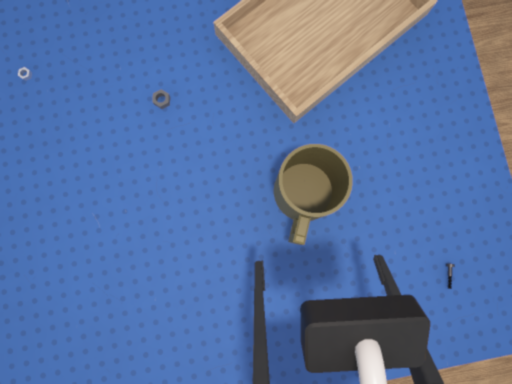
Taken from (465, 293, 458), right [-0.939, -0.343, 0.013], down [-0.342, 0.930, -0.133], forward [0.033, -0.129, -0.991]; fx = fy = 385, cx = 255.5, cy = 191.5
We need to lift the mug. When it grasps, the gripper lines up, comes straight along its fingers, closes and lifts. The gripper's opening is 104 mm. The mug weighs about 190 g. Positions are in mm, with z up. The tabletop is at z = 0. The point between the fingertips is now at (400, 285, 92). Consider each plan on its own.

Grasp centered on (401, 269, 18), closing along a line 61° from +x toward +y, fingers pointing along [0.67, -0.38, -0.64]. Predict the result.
The fingers miss it, and close on air.

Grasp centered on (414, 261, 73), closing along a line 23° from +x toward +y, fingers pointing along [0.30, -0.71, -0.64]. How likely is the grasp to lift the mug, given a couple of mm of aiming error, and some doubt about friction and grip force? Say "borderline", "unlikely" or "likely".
borderline

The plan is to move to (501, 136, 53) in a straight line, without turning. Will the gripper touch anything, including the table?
Yes.

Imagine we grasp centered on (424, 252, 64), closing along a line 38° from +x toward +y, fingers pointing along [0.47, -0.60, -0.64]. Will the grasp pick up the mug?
Yes.

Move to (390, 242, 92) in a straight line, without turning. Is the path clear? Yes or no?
Yes

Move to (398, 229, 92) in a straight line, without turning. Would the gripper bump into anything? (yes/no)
no
